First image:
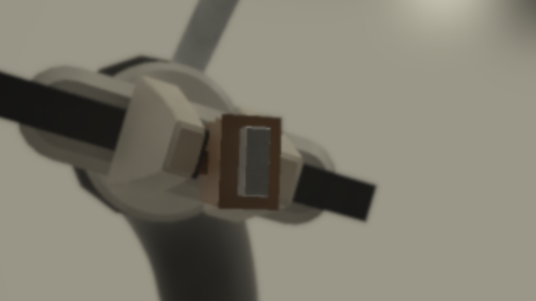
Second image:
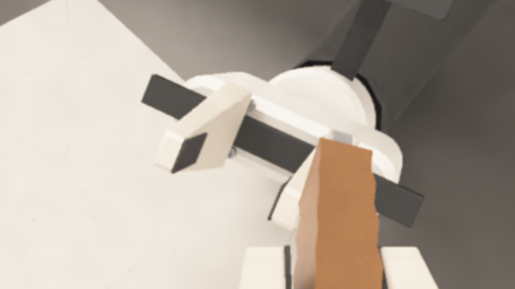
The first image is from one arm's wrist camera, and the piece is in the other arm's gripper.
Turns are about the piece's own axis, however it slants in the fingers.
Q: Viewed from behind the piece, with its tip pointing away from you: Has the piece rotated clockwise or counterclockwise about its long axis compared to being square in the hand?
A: Clockwise
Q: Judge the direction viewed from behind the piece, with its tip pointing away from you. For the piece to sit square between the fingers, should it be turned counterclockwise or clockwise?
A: Counterclockwise
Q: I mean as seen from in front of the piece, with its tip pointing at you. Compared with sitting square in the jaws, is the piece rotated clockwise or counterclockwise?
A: Counterclockwise
